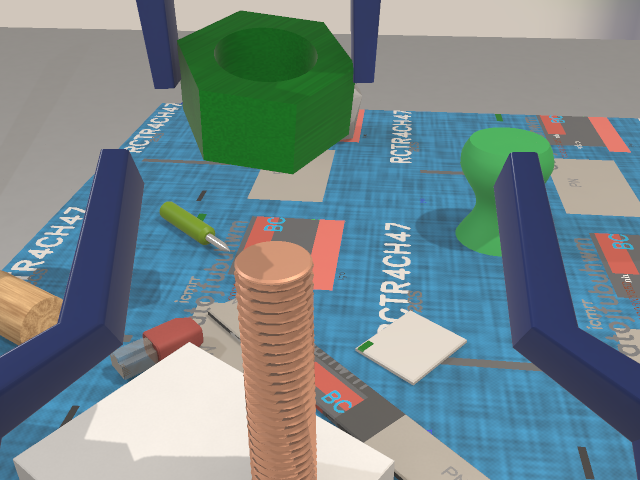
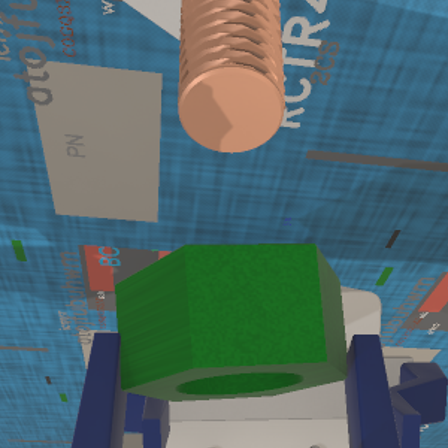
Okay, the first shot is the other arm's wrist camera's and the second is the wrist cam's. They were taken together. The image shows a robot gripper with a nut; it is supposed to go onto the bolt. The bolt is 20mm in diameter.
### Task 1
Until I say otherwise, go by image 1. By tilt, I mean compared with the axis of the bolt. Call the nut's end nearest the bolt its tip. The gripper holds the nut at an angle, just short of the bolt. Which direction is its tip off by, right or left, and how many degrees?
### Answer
Left, 3 degrees
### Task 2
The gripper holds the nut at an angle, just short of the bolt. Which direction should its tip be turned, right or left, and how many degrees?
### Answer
Right, 3 degrees
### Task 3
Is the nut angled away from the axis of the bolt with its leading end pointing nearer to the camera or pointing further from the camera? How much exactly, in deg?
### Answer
further, 16°
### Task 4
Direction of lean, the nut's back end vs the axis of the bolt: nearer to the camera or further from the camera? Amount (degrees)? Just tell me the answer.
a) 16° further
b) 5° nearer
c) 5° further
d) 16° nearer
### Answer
d
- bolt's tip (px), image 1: (273,259)
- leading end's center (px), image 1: (265,122)
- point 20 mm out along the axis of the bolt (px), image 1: (269,186)
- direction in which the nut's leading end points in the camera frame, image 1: [-0.07, 0.70, 0.71]
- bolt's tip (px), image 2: (231,115)
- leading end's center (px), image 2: (231,280)
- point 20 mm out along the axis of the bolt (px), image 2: (232,204)
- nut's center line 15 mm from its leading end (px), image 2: (238,372)
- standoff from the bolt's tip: 35.3 mm
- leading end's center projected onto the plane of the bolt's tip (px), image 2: (229,114)
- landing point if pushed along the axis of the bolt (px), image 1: (272,259)
